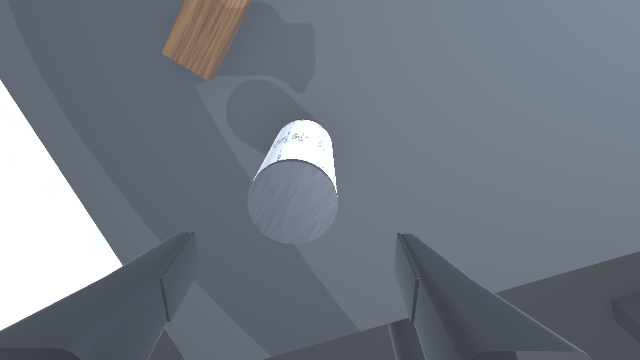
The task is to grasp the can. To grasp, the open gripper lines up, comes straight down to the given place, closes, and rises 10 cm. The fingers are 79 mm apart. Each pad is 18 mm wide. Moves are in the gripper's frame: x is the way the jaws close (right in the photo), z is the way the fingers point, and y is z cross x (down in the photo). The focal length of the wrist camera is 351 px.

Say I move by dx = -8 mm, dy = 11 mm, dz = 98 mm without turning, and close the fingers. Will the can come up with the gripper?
Yes.
